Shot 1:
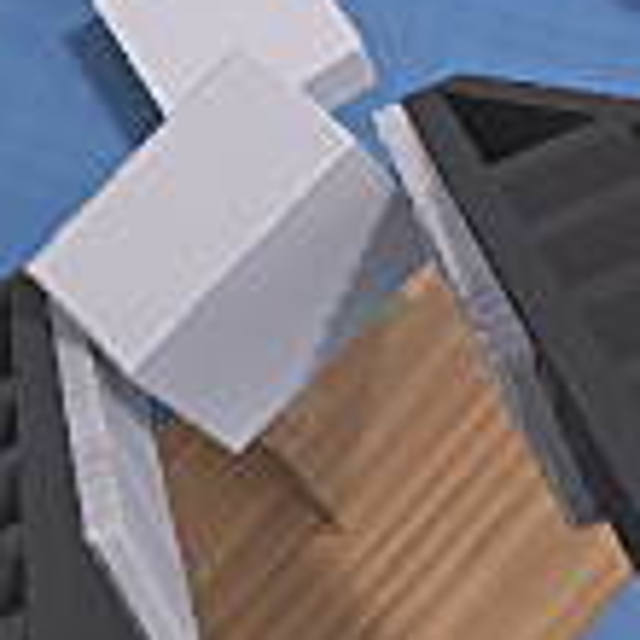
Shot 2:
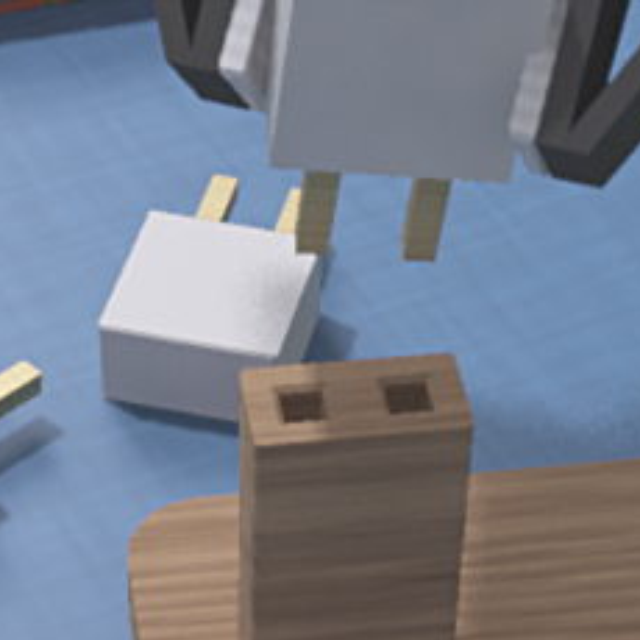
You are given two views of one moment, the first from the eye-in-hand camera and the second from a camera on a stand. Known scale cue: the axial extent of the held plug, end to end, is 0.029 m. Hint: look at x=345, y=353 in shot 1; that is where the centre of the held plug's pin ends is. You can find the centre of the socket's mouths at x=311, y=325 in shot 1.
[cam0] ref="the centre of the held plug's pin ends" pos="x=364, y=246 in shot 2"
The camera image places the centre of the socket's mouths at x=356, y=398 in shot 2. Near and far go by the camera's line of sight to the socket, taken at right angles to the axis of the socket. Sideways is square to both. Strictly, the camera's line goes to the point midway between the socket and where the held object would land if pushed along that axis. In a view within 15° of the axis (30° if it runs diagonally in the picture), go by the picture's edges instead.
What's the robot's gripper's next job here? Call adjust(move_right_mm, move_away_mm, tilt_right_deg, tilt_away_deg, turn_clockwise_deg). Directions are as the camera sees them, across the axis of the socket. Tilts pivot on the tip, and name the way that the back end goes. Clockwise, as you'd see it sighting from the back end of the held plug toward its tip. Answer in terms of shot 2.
adjust(-0.1, -6.0, -6, 6, -6)

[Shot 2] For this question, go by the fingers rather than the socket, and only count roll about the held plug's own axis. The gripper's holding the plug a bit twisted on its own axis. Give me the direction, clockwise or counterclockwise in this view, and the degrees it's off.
Counterclockwise, 21°

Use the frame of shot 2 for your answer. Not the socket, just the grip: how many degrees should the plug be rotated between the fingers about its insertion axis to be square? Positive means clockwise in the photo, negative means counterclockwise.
21°
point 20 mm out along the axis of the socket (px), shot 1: x=257, y=234
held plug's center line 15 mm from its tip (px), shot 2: x=393, y=92
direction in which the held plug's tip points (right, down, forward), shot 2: [-0.12, 0.59, 0.80]
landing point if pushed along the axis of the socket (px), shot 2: x=359, y=345
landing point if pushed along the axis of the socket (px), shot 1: x=366, y=390

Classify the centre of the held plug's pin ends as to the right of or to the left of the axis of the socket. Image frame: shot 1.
right

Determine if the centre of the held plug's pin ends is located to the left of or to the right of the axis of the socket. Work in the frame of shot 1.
right
